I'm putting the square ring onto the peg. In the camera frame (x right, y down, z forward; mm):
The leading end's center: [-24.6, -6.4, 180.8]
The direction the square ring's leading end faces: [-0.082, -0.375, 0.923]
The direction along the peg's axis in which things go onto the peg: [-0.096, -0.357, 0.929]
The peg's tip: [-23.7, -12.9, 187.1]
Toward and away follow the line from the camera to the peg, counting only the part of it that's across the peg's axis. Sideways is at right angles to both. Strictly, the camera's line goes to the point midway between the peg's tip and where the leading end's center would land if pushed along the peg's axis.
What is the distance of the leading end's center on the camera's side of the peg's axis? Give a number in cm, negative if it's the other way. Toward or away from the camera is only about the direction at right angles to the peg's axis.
-0.40

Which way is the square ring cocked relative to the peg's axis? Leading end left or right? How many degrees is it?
Right, 1°

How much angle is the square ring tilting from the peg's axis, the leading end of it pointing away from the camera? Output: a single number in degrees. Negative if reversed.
-1

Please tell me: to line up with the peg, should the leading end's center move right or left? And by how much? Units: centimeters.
Right, 0.12 cm
